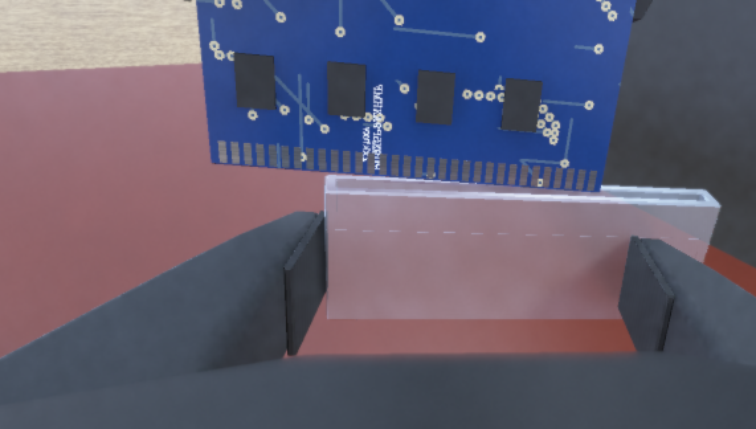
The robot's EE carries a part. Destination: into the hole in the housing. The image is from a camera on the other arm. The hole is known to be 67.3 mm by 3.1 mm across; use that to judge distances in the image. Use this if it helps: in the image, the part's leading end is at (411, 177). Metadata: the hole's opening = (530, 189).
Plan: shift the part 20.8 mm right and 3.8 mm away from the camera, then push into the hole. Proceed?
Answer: No. Tilt the part's back end 3.6° towards the camera, pivoting on its leading end. Twist it 5.8° counterclockwise, as seen from its back end. Then make that move, and push it straight in.
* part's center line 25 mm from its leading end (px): (419, 21)
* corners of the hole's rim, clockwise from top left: (337, 179), (700, 193), (707, 200), (337, 186)
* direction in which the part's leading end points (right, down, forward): [-0.10, 0.86, 0.49]
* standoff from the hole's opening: 1.4 mm
